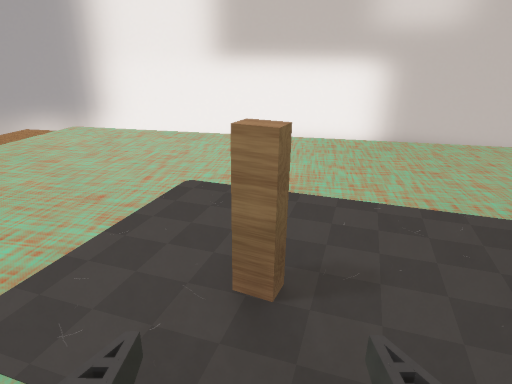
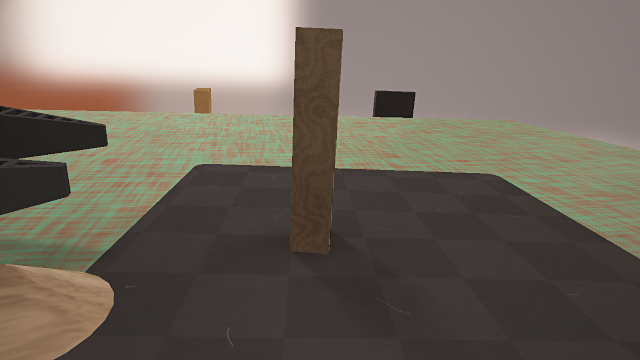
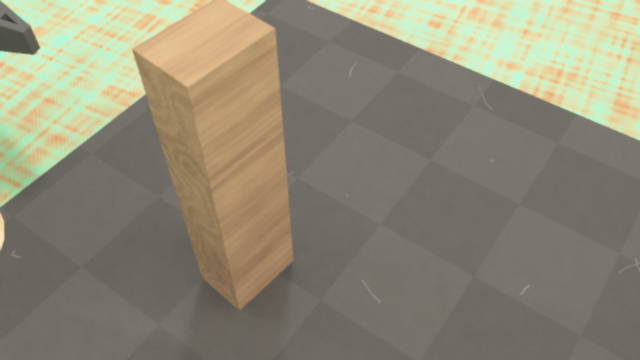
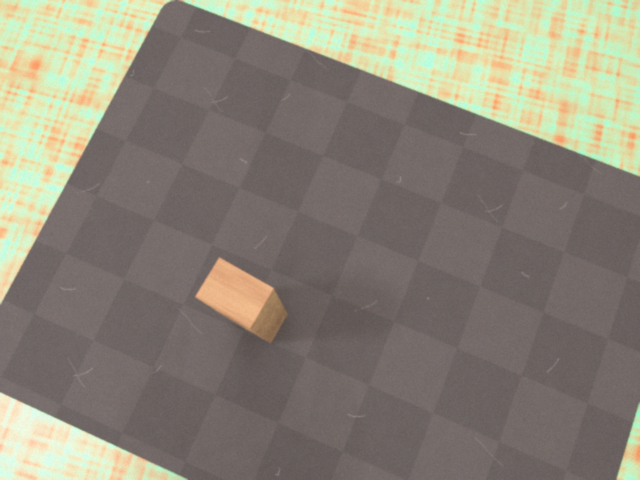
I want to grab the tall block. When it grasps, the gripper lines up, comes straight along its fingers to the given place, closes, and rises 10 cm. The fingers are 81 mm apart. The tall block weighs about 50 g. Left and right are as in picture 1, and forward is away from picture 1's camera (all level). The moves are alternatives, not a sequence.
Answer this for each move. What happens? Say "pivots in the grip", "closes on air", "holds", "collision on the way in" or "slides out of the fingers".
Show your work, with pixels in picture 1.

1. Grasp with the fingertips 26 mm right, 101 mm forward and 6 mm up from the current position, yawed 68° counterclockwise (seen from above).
Open fingertips: (274, 242) and (310, 192)
Their height above the table: 65 mm
Way in: clear.
Between the pads: nothing. They close 9 mm short of it.
Answer: closes on air

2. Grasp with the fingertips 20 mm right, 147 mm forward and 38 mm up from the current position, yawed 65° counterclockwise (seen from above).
Open fingertips: (260, 160) and (301, 136)
Their height above the table: 96 mm
Way in: a finger hits the tall block at (280, 155).
Answer: collision on the way in
